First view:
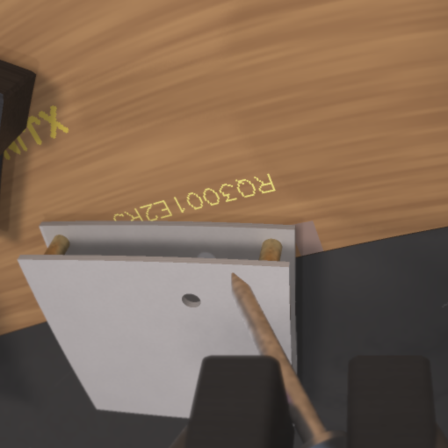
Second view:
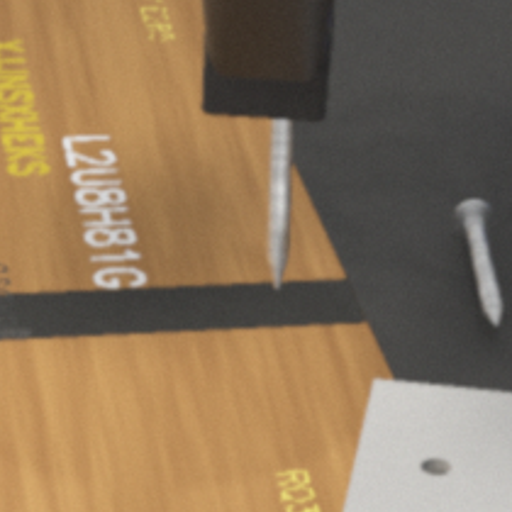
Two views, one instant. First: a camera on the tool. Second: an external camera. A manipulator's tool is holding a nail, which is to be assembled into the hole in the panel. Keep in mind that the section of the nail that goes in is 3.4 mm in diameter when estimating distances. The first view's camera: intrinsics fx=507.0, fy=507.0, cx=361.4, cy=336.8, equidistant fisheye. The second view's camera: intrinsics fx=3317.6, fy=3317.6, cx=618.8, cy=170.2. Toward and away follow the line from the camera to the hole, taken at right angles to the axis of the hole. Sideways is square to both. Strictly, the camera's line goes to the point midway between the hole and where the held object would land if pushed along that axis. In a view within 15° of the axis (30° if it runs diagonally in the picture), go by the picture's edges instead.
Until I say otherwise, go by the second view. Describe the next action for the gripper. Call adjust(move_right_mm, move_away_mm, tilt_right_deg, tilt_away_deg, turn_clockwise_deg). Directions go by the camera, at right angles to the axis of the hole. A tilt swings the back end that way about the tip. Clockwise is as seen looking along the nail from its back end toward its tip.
adjust(25.5, -18.5, 2, -27, 0)

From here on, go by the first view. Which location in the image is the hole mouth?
(191, 300)

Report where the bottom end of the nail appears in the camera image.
(232, 273)

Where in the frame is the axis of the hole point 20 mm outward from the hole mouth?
(171, 368)

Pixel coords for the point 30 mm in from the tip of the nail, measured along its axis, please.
(299, 406)

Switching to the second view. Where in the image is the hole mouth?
(436, 466)

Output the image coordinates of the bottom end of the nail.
(277, 288)

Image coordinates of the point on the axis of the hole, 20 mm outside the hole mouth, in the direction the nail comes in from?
(444, 351)

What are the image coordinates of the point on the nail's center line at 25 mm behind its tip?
(281, 124)

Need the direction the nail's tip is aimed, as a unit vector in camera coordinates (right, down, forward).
[-0.03, 1.00, 0.00]

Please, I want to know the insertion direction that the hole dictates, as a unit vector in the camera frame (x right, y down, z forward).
[-0.09, 0.89, 0.45]

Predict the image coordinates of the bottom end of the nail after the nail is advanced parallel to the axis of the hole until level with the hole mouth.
(272, 393)

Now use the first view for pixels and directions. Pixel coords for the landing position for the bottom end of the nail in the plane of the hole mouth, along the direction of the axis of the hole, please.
(249, 209)

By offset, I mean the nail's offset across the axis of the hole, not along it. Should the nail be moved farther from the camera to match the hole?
Yes

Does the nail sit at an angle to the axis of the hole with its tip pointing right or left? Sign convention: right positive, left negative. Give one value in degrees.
-23.8

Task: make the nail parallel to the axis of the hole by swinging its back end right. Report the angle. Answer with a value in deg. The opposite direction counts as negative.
-23.8
